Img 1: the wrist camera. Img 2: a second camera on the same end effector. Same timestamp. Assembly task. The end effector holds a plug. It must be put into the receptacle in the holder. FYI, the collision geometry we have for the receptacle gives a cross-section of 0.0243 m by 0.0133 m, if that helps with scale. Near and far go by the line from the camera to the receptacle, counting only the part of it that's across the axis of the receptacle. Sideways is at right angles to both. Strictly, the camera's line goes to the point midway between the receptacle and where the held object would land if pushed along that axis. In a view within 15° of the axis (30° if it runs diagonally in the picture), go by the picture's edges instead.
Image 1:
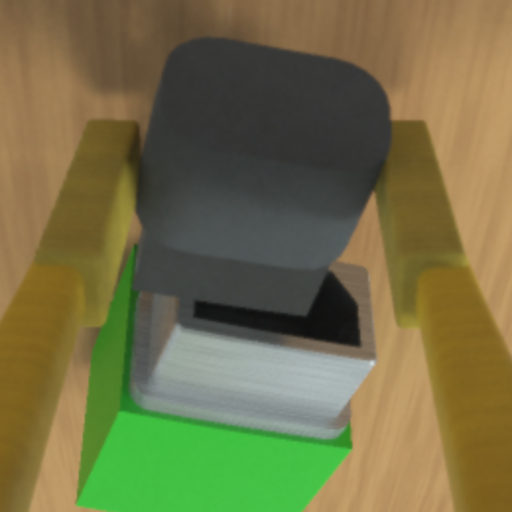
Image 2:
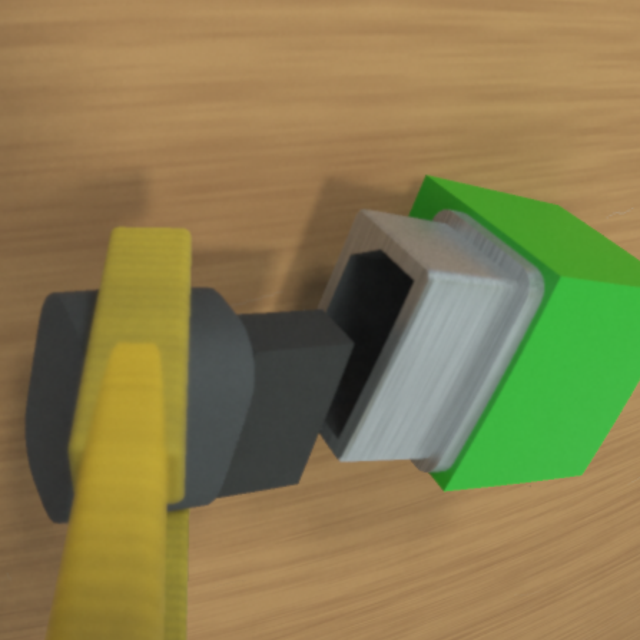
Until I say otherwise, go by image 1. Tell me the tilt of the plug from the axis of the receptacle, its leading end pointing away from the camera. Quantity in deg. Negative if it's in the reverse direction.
+6
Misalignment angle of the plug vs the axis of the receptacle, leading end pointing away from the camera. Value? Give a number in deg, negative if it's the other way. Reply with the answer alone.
+6
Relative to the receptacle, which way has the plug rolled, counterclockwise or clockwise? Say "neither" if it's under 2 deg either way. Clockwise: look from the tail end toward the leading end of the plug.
neither
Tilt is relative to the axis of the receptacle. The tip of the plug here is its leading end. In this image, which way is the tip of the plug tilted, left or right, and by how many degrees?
Right, 4 degrees
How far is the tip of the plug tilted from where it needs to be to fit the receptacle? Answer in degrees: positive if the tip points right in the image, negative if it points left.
+4°
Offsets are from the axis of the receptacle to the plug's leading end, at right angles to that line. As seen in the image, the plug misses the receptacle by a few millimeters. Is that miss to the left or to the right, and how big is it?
To the left, 9 mm
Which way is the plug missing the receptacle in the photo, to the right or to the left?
It's missing it to the left.
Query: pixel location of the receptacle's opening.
[278, 296]
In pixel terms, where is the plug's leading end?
[222, 266]
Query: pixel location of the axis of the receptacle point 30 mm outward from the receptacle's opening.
[356, 154]
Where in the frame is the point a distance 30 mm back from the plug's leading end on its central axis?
[270, 126]
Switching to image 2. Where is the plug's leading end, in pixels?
[302, 388]
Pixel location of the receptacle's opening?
[350, 335]
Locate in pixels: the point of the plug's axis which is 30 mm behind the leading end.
[87, 409]
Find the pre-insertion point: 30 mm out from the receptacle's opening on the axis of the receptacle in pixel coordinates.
[135, 316]
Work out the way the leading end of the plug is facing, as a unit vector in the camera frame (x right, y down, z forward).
[0.88, 0.03, 0.47]
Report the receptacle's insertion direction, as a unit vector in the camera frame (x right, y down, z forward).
[0.89, 0.16, 0.43]
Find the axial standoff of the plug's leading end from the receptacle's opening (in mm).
3 mm
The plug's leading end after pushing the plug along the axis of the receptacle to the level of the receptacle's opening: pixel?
[321, 389]
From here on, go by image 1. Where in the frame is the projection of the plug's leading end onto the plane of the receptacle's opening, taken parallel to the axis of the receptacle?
[215, 280]
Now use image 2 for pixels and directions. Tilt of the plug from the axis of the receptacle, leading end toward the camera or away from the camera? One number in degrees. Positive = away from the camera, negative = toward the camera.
+1
